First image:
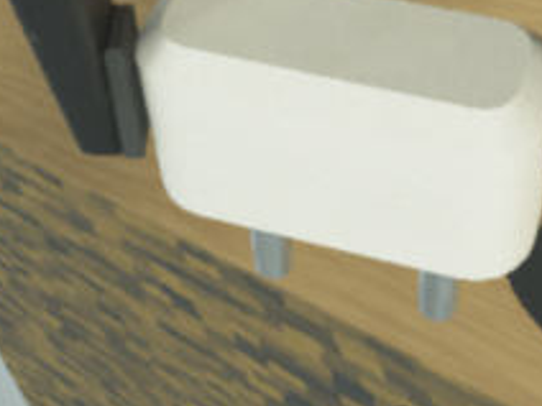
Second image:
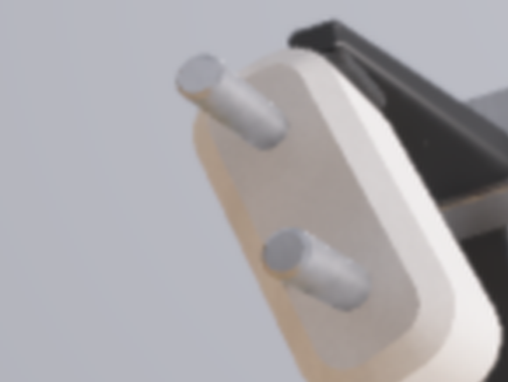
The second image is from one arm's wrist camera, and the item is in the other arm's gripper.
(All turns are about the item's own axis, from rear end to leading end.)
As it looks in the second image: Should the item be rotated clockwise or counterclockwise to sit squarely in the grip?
Clockwise

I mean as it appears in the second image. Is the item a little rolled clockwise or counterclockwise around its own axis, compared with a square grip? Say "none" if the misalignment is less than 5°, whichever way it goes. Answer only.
Counterclockwise

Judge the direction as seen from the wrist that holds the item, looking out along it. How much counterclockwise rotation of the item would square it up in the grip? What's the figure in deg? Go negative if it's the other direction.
17

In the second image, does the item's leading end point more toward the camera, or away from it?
Toward
